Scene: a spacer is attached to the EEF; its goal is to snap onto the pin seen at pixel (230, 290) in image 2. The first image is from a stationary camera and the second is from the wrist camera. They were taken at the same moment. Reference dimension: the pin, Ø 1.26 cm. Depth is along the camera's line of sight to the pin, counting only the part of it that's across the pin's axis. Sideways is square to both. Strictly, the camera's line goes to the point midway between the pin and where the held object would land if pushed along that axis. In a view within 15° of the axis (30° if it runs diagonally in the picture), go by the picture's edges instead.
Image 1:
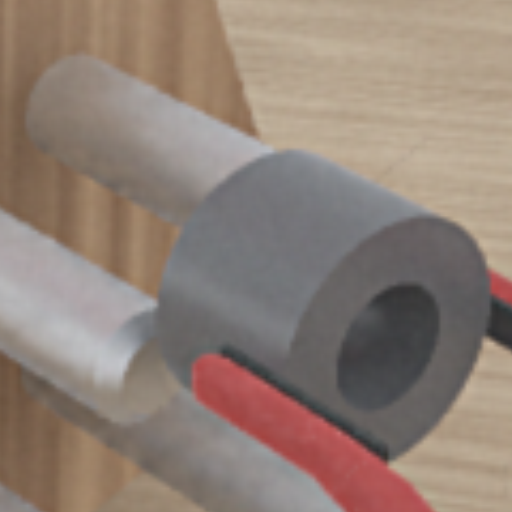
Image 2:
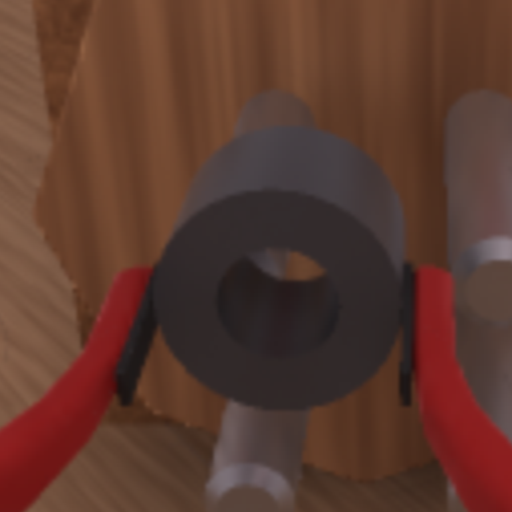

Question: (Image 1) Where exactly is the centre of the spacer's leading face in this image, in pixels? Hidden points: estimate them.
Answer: [258, 275]

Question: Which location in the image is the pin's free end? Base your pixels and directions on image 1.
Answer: [155, 374]

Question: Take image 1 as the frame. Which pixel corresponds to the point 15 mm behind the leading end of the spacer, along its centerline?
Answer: [363, 333]

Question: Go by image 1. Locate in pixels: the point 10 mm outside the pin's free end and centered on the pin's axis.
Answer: [220, 414]

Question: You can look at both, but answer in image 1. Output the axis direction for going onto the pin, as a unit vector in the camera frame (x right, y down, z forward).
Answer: [-0.56, -0.40, 0.72]

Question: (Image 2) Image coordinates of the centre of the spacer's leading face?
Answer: [294, 231]

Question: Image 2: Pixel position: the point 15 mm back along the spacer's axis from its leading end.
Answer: [281, 290]

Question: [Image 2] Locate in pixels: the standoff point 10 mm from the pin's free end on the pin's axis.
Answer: [218, 330]

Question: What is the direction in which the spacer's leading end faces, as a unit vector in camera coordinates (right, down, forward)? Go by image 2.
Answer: [0.00, -0.47, 0.88]

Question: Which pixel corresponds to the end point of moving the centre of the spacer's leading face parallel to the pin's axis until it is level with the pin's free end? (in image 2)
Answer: [297, 215]

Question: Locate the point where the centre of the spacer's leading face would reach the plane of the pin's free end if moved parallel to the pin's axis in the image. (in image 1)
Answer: [228, 258]

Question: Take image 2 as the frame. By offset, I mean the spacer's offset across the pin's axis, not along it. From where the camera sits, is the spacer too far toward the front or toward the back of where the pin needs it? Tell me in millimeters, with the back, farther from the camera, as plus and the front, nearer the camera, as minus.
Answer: -12.3 mm

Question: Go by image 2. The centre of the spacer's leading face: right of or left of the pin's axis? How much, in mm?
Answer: right, 5.7 mm

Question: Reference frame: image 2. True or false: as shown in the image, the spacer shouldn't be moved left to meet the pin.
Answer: False

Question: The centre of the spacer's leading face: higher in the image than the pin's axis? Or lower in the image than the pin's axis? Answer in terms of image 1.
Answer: higher

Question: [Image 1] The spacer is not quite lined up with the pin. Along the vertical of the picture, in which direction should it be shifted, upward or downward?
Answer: Downward
